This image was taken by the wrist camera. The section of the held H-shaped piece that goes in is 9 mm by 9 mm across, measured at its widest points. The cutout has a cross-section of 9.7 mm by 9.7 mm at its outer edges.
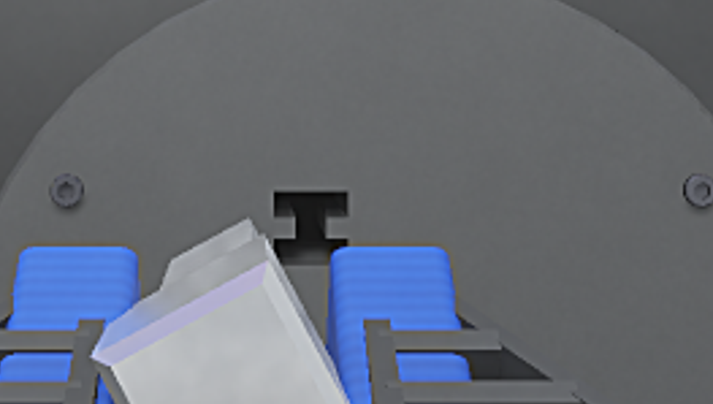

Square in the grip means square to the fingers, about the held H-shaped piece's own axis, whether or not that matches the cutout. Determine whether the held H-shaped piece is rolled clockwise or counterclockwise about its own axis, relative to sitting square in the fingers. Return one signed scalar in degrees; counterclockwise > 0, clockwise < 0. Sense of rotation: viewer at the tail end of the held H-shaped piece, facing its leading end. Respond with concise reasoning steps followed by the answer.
Across its leading end, its midline runs from (198,295) to (264,259)
Square in the fingers, that would run from (193,277) to (269,277)
So it's rolled about 28° counterclockwise
=> 28

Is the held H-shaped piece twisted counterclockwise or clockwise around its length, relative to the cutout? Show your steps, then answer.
Across its leading end, its midline runs from (198,295) to (264,259)
Matched to the cutout, that would run from (193,277) to (269,277)
So it's rolled about 28° counterclockwise
=> Counterclockwise

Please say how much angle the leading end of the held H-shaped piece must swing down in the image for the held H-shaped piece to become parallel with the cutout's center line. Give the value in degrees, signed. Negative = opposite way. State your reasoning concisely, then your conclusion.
Leading end at (231,277)
50 mm back along its center line: (228,374)
If it were straight, that would be at (229,392)
The difference has a component of 17.7 px up in the image
At about 14.89 px/mm, that's 17.7 / 14.89 = 1.2 mm
Its tail end leans asin(1.2 / 50) = 1° that way, so its leading end points down in the image
=> -1

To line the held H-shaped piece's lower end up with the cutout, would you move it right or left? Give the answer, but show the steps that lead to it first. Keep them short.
Leading end at (231,277), cutout at (310,228)
Gap along the axis ≈ 41.5 mm
Pushed straight in, it lands at (232,228)
Its miss has a component of 78.8 px left
Scale that way ≈ 7.61 px/mm
Offset = 78.8 / 7.61 = 10.4 mm
=> Right

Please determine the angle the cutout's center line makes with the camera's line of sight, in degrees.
8

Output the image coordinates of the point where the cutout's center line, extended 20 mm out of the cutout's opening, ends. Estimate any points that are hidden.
(319,249)

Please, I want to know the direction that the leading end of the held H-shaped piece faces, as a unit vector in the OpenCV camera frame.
[0.00, 0.05, 1.00]

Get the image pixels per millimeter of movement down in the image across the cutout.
7.6
